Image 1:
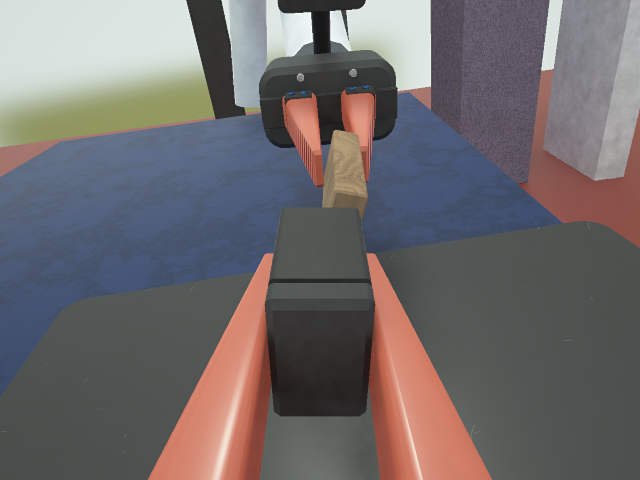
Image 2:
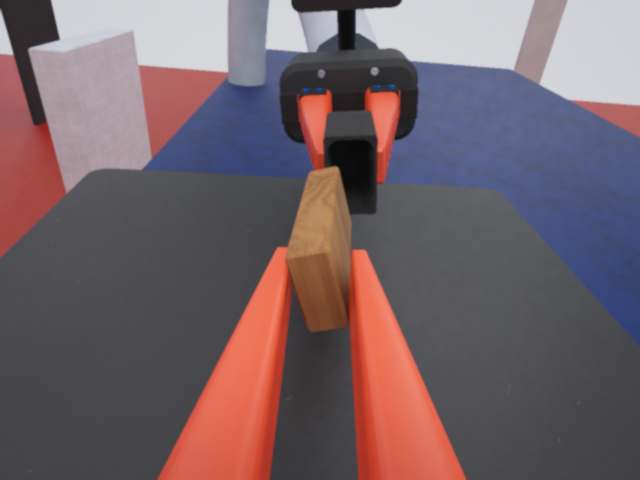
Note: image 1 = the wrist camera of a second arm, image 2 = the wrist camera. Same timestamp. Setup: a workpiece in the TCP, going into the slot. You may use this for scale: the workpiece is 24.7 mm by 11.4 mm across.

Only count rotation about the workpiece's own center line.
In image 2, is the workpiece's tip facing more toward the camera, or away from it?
Away

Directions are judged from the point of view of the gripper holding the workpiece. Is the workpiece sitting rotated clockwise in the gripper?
No

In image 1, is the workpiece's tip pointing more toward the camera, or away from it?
Toward

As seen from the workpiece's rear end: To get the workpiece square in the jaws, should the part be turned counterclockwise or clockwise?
Clockwise
